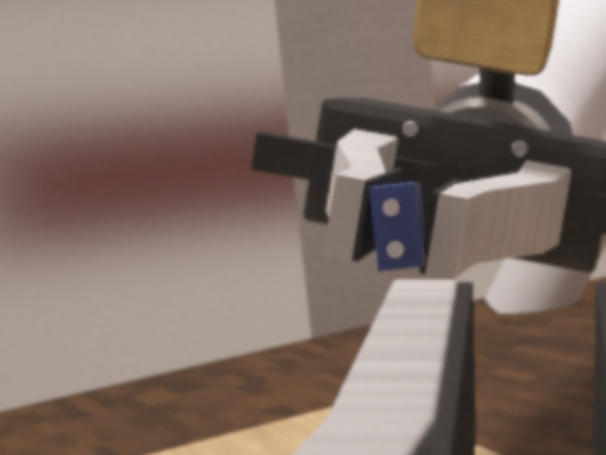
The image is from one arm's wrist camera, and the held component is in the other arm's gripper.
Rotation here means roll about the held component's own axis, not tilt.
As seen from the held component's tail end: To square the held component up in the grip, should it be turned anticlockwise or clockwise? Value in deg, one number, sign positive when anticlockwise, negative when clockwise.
16

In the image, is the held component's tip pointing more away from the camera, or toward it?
Toward
